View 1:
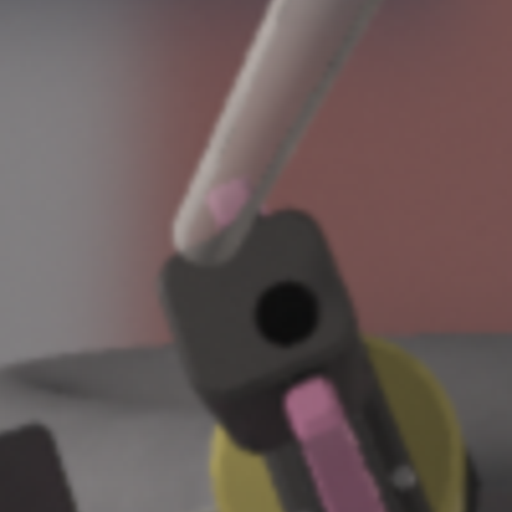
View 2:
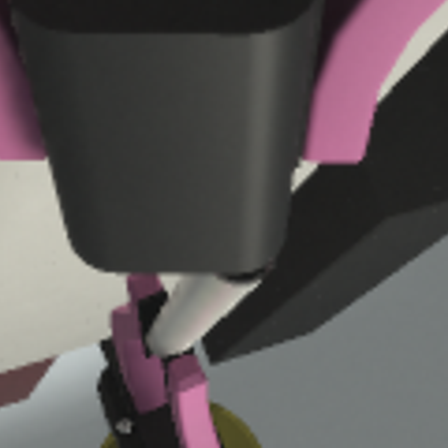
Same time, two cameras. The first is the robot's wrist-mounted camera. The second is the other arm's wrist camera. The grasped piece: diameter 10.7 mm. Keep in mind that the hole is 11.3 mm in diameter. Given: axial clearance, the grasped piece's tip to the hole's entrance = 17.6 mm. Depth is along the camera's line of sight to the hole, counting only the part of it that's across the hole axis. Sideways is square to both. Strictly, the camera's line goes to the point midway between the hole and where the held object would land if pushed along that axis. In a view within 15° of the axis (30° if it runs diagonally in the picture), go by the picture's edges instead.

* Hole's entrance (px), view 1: (287, 313)
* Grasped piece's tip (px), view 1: (207, 232)
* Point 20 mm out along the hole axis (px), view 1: (275, 282)
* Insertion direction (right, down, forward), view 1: [-0.01, 0.44, 0.90]
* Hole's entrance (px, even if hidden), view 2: (146, 144)
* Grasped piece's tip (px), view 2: (240, 248)
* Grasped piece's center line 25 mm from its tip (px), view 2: (220, 273)
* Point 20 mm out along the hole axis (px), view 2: (153, 211)
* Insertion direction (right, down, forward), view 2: [0.02, -0.43, -0.90]
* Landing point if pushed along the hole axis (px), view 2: (243, 192)
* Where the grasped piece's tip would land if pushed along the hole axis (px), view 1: (222, 262)

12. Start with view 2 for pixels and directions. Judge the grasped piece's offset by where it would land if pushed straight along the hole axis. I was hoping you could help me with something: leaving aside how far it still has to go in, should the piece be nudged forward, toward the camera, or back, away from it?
back

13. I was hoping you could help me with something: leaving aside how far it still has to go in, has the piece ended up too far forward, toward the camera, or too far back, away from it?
forward

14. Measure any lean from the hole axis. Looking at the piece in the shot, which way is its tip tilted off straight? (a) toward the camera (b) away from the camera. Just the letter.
a

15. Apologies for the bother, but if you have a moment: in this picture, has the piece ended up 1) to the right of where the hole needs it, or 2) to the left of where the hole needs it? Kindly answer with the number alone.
1

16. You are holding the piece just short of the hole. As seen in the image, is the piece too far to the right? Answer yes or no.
Yes

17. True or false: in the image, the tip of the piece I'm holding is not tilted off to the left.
True

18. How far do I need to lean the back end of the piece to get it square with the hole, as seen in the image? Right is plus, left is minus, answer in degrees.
5°
